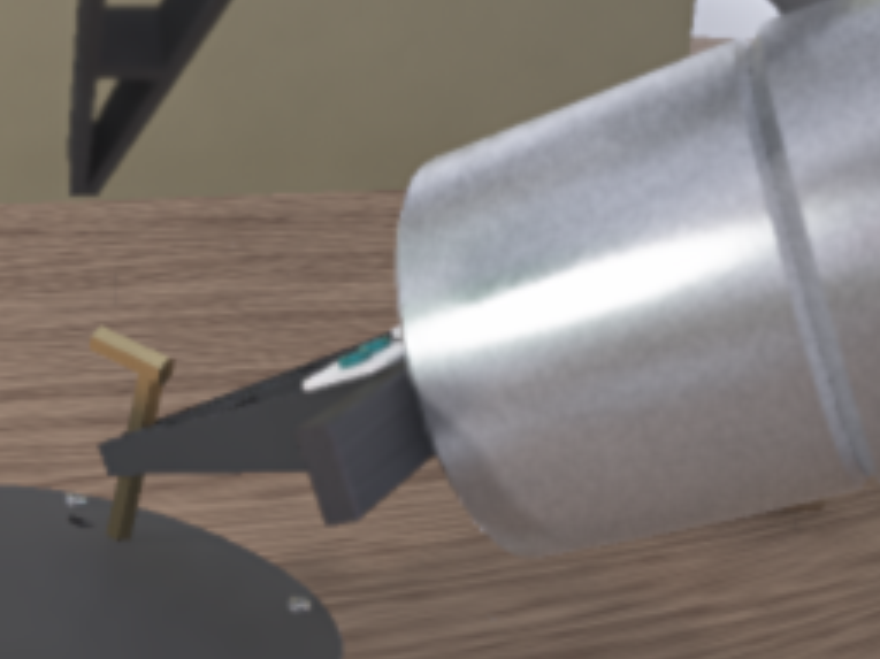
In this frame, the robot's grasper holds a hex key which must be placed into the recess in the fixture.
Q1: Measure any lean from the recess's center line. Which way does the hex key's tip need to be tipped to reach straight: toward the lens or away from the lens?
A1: Toward the lens, by 13°.

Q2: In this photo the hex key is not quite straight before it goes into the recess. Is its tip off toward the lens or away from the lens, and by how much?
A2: Away from the lens, 13°

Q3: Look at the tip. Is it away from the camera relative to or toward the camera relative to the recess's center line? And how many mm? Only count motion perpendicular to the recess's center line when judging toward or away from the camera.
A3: Unclear from this view: somewhere between 11.0 mm toward and 1.0 mm toward. I'd look again from closer, or from another side.

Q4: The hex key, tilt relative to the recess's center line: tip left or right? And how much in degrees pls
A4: Right, 3°

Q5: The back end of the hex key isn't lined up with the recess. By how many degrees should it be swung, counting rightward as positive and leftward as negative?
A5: +3°

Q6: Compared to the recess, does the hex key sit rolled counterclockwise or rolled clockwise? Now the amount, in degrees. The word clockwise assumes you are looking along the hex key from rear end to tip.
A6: Can't tell exactly from this view: somewhere between 45° clockwise and 10° counterclockwise. A closer look or another angle would help.
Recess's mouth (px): (81, 522)
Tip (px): (118, 534)
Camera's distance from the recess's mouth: 26.6 cm
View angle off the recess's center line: 70°

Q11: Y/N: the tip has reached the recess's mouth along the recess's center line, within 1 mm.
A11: Yes
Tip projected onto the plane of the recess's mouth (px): (118, 537)
